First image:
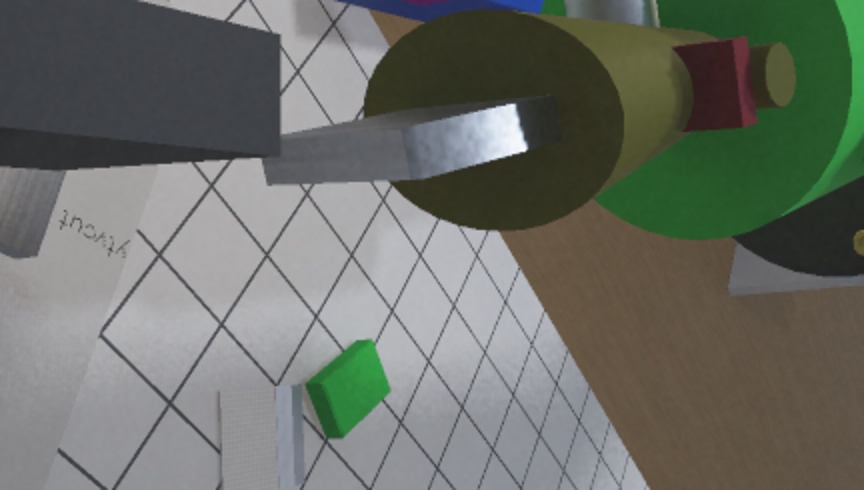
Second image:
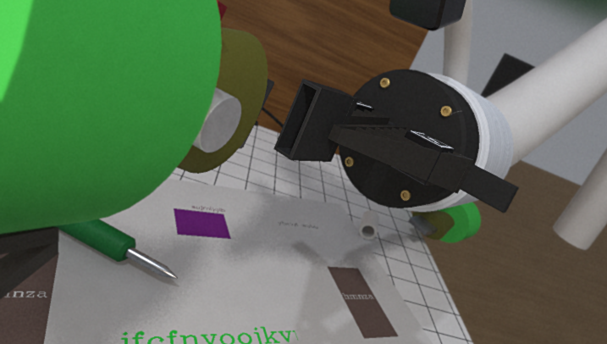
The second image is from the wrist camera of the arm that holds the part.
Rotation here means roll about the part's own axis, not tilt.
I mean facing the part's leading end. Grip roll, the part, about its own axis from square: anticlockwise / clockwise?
anticlockwise

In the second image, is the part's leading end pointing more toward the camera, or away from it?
away

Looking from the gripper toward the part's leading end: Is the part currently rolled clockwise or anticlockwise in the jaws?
clockwise
